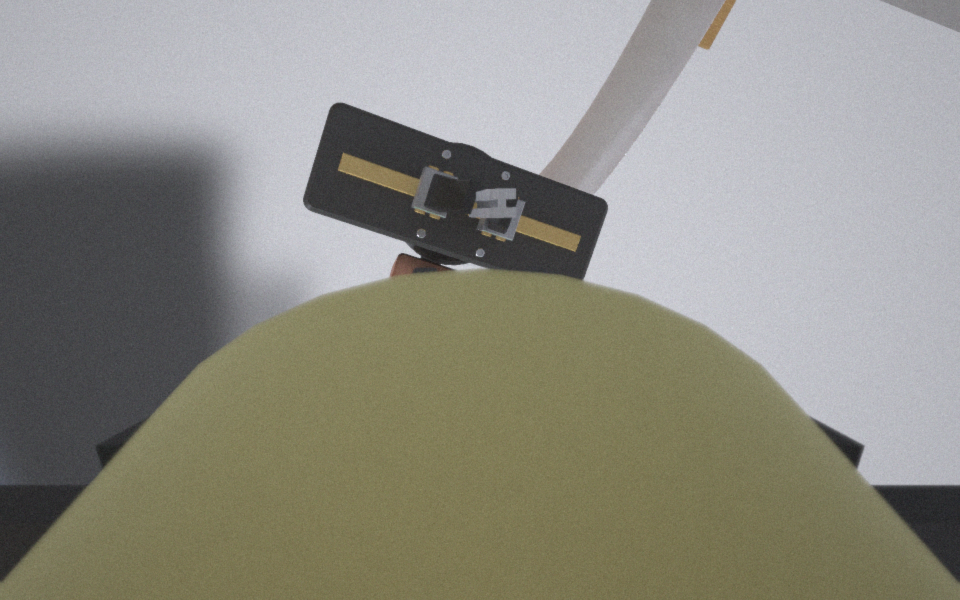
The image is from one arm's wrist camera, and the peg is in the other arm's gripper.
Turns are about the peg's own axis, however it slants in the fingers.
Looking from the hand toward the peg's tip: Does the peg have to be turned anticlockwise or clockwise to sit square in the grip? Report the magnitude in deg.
anticlockwise, 20 degrees

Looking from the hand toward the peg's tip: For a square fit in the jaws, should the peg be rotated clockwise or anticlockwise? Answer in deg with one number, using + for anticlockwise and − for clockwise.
+20
